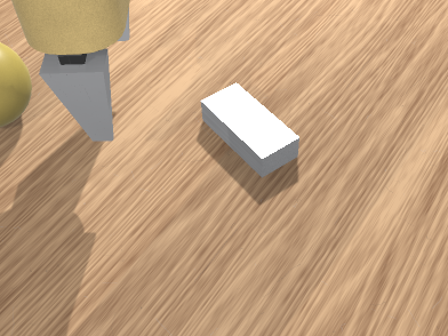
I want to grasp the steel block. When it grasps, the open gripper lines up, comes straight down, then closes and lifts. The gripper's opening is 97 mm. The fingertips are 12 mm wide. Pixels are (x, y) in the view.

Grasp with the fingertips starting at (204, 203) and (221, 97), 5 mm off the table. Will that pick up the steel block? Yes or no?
No
